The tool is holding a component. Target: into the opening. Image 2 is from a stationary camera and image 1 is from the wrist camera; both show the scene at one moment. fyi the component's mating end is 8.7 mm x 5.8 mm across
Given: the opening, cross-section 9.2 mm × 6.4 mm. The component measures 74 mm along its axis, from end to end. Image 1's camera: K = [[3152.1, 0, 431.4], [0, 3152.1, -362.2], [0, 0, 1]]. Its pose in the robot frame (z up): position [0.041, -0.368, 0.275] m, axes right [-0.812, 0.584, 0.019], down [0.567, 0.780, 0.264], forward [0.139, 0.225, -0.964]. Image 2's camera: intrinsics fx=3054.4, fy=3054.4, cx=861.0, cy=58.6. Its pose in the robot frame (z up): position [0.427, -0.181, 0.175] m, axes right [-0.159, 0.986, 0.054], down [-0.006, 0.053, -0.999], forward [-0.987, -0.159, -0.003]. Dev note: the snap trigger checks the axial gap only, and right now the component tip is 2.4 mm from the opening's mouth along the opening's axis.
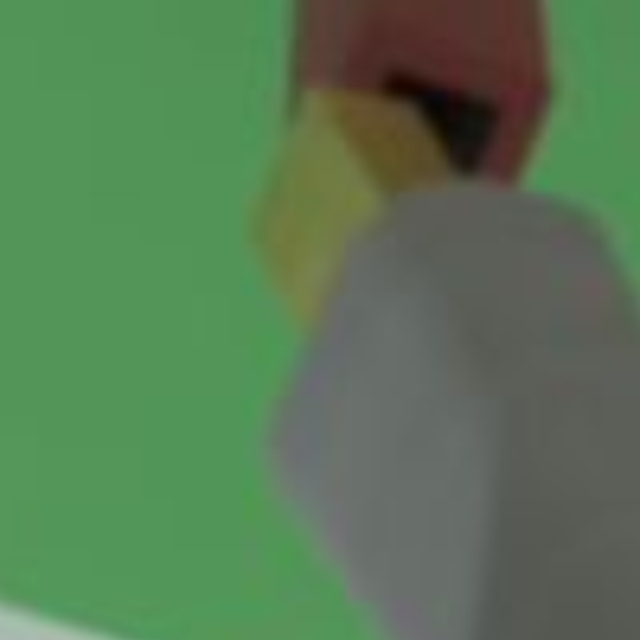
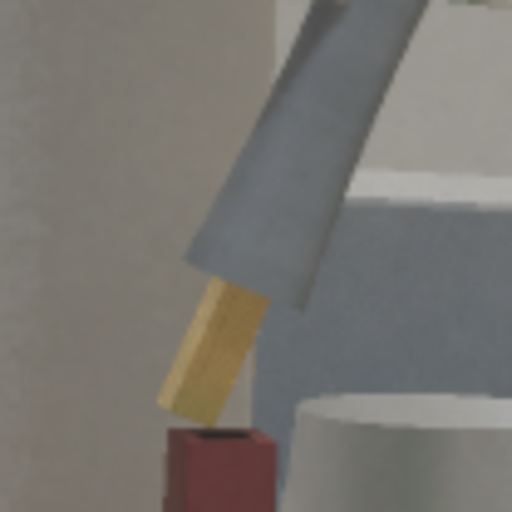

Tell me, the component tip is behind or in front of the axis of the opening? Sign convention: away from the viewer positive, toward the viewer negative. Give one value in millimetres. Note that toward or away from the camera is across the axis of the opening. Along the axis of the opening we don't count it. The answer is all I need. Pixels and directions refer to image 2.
-1.5

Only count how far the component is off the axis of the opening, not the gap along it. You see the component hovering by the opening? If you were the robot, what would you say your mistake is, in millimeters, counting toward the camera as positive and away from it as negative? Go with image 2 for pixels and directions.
+1.5 mm

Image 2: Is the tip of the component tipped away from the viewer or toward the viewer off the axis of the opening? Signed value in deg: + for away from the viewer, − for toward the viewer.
-3.3

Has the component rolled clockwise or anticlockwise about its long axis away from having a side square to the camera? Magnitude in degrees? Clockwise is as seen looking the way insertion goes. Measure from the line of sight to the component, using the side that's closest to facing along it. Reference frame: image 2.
Can't tell exactly from this view: somewhere between 6.0 degrees anticlockwise and 37.0 degrees anticlockwise. I'd look again from closer, or from another side.
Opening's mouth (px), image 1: [416, 163]
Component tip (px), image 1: [325, 163]
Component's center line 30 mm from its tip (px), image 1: [549, 539]
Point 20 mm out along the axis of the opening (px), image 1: [422, 351]
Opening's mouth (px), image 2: [222, 435]
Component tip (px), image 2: [185, 415]
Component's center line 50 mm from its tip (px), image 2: [357, 29]
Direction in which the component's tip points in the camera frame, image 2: [-0.39, 0.91, -0.12]
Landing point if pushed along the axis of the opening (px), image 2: [183, 436]
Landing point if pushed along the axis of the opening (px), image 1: [326, 143]
